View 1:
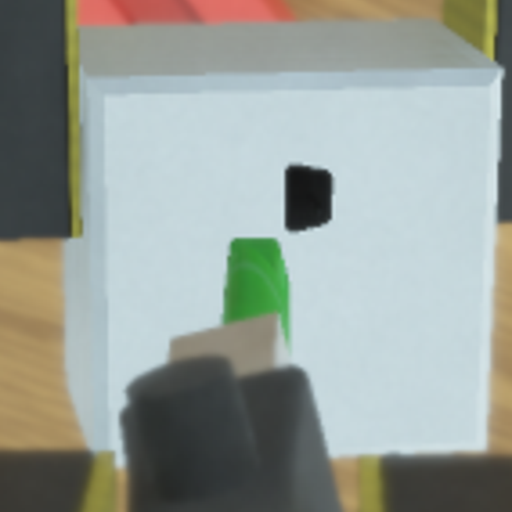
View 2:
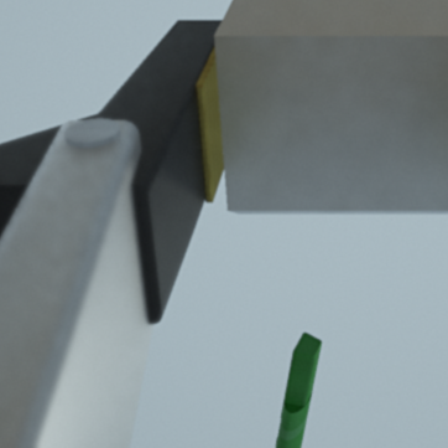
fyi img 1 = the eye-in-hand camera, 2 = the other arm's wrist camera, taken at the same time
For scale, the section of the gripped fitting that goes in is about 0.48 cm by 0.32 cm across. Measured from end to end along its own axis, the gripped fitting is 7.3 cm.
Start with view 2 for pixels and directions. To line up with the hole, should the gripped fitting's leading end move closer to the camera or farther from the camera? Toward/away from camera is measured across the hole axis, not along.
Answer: Farther

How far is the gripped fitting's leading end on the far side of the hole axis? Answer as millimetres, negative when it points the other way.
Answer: -0.9

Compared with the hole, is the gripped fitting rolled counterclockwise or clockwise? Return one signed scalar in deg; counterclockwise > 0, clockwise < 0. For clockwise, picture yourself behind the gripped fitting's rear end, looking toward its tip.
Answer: +15

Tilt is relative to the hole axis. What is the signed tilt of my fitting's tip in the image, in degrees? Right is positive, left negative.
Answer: 11°

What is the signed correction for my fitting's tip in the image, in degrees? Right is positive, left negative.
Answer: -11°

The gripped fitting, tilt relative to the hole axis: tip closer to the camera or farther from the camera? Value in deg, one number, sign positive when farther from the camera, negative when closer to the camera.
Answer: -1
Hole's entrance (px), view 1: (308, 197)
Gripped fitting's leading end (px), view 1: (261, 269)
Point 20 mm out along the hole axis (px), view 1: (363, 265)
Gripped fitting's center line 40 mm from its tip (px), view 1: (246, 474)
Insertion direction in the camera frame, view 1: [-0.17, -0.38, 0.91]
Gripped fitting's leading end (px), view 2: (308, 344)
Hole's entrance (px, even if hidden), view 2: (363, 181)
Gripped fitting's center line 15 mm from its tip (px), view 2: (292, 426)
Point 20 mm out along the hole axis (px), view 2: (364, 308)
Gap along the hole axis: 25.0 mm
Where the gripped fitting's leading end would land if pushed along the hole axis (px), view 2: (302, 187)
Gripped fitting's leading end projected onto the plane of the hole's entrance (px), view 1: (204, 182)
